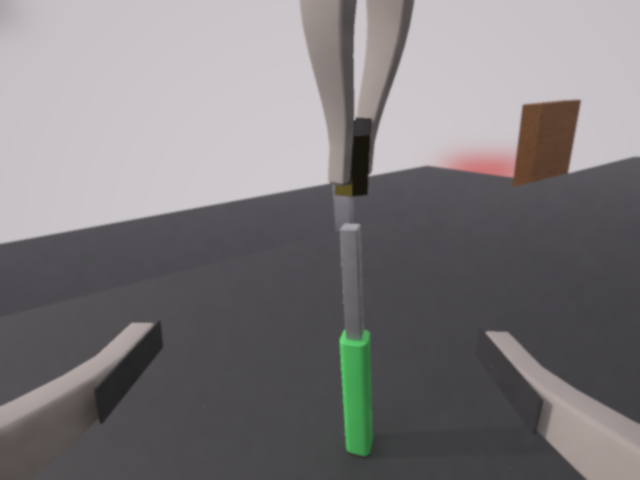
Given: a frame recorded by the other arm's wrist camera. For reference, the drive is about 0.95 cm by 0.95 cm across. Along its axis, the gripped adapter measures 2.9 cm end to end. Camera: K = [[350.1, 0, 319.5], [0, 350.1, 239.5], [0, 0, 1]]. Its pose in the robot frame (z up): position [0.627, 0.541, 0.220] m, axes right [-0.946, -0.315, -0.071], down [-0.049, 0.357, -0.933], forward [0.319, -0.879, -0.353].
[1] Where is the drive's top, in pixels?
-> (350, 226)
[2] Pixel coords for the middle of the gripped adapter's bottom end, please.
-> (350, 193)
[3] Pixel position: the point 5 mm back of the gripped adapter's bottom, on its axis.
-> (351, 184)
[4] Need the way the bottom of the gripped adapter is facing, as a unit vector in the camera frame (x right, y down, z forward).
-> [0.00, 0.96, 0.29]
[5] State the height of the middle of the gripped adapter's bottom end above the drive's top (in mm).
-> 17.5 mm
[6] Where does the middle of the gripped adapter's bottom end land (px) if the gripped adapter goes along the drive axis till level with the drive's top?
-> (352, 225)
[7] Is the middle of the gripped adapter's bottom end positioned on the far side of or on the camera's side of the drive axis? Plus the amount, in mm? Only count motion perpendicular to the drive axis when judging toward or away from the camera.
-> far side, 1.0 mm
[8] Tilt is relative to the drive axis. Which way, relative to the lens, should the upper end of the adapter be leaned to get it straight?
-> Toward the lens
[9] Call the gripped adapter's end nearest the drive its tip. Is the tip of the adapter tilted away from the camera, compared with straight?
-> No
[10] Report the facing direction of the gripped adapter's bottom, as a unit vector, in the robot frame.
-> [0.05, 0.09, -0.99]
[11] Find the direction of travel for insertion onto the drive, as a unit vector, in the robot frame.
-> [0.00, 0.00, -1.00]
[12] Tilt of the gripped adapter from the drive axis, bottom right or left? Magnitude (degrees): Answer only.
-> left, 4°
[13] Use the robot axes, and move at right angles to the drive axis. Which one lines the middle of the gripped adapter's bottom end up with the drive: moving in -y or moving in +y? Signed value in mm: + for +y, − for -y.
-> +1.2
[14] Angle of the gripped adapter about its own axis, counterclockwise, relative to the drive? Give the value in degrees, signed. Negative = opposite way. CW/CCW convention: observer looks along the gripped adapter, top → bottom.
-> -13
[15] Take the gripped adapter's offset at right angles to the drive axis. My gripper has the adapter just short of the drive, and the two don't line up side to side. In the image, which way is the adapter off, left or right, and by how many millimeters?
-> Right, 1.0 mm
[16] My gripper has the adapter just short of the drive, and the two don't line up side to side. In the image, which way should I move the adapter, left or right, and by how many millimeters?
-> Left, 1.0 mm
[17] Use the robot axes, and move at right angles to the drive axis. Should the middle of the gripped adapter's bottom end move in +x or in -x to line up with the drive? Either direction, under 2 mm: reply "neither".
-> neither
